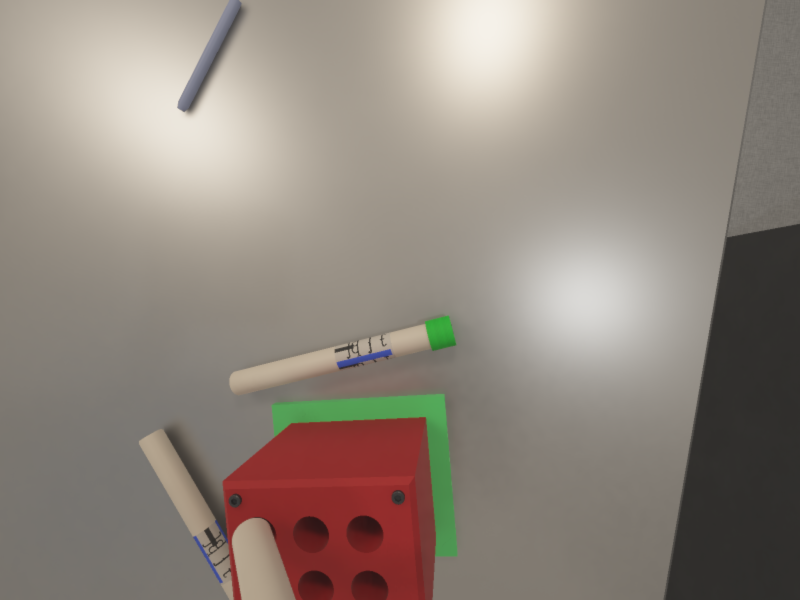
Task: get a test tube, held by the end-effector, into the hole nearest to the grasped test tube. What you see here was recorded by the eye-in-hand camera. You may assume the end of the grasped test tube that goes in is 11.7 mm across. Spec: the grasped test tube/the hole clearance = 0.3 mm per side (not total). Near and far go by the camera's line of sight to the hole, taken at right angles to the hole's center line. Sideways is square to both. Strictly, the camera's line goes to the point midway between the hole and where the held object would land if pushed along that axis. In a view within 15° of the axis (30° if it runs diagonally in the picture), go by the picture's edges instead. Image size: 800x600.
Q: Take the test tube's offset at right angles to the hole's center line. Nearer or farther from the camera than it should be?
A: nearer
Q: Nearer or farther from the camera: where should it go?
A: farther
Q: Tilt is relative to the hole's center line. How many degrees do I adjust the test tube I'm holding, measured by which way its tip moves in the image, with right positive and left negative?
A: 26°
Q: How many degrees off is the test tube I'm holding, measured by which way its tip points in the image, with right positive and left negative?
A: -26°
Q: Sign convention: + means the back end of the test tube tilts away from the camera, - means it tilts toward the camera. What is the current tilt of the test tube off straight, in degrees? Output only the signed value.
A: -23
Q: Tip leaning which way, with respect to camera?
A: Away from the camera.
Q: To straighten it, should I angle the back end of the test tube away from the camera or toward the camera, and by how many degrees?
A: Away from the camera, 23 degrees
